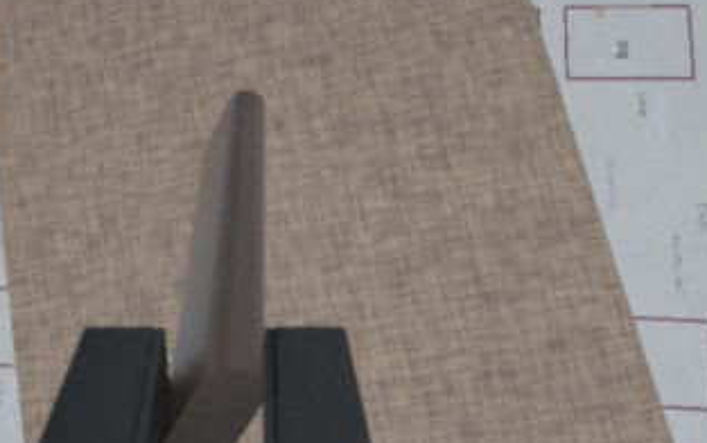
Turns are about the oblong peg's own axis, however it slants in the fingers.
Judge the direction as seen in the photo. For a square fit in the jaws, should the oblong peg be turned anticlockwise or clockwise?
anticlockwise
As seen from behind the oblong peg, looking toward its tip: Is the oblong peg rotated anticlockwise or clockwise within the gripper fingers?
clockwise
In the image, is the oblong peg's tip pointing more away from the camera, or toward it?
away
